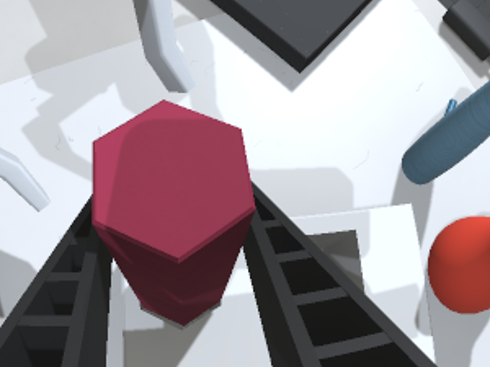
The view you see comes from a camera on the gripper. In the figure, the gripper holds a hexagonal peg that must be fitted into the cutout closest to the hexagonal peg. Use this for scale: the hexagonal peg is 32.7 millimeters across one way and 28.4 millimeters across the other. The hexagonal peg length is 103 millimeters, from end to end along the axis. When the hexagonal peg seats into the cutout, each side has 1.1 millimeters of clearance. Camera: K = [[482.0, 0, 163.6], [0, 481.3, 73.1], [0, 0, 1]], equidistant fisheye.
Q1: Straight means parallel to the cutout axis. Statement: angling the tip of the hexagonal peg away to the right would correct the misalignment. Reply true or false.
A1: false

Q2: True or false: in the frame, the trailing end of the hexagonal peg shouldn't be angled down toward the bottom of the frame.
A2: False

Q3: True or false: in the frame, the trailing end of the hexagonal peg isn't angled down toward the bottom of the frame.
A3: True

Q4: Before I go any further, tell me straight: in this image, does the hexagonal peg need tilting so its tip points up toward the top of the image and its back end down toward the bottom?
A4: Yes

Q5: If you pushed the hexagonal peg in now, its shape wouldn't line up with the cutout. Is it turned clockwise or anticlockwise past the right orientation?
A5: It's turned anticlockwise past it.
